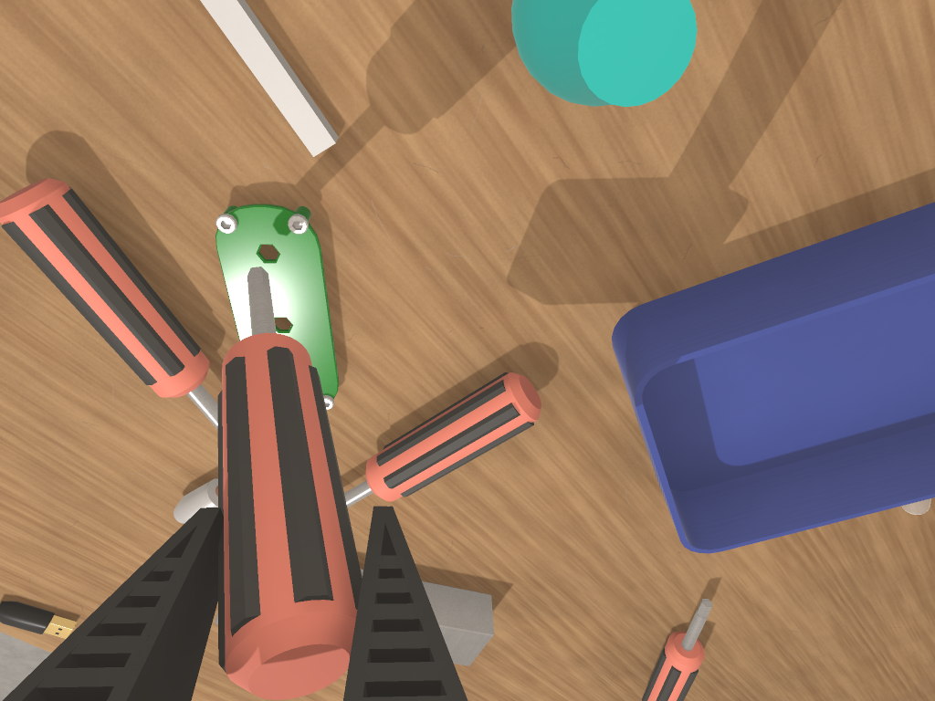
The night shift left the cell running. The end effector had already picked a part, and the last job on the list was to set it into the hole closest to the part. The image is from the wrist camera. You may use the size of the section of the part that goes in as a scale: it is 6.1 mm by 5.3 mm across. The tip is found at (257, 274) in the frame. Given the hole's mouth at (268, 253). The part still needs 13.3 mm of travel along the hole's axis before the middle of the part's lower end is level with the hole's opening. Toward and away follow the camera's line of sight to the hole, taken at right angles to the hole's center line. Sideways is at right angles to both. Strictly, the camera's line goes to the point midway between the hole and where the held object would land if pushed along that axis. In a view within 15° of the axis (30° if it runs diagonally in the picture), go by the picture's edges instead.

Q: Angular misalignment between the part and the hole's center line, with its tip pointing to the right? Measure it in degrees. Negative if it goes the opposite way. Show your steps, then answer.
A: Tip at (257, 274)
50 mm back along its center line: (268, 375)
If it were straight, that would be at (203, 378)
The difference has a component of 56.4 px to the right
At about 4.46 px/mm, that's 56.4 / 4.46 = 12.6 mm
Its rear end leans asin(12.6 / 50) = 15° that way, so its tip points to the left
So: -15

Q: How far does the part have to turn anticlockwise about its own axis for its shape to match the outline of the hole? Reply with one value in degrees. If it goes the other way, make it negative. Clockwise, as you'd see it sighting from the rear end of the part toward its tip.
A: 0

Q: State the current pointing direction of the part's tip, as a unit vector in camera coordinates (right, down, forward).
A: [-0.32, -0.58, 0.75]

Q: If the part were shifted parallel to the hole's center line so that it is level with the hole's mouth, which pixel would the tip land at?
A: (268, 254)
